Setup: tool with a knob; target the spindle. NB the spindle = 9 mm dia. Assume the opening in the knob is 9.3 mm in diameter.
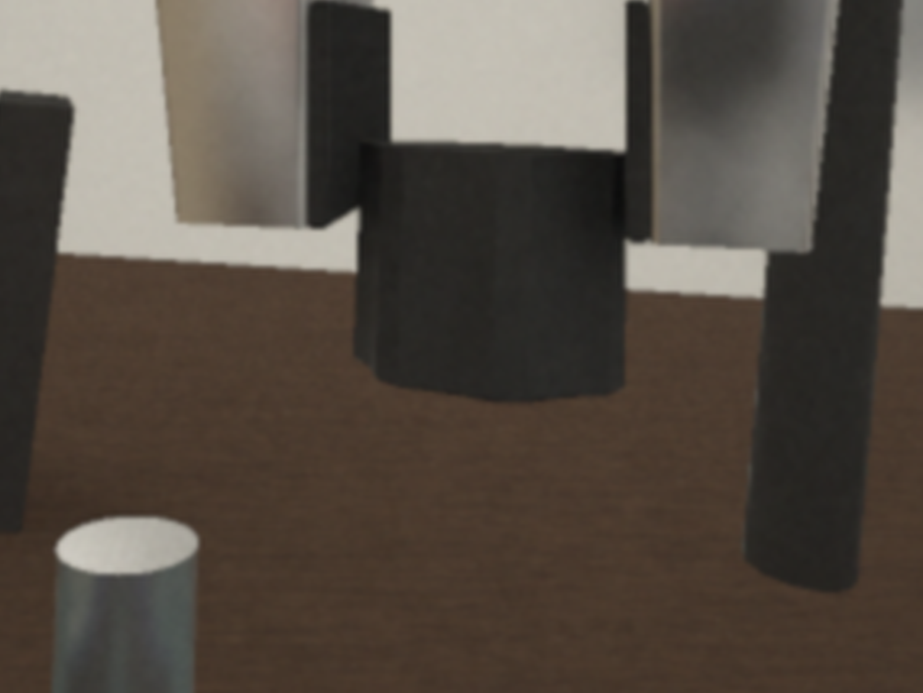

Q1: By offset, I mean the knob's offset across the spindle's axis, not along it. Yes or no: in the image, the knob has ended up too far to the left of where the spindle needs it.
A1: No
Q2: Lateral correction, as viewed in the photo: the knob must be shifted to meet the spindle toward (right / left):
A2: Left
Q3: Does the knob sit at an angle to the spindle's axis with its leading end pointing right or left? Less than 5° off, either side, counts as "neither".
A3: neither
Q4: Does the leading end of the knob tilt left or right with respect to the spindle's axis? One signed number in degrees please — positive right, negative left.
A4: -1
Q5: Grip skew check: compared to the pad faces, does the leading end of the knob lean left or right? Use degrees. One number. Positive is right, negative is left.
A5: -1
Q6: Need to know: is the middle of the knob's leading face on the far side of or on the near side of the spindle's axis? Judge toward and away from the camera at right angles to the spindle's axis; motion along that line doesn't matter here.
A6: Far side
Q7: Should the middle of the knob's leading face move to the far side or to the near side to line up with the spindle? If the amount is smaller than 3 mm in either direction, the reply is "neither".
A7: Near side
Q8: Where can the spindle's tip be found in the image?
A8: (128, 544)
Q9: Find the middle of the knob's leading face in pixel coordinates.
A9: (490, 368)
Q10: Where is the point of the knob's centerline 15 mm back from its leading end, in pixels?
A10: (495, 152)
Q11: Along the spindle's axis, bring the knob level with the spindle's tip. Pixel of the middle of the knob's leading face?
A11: (488, 520)
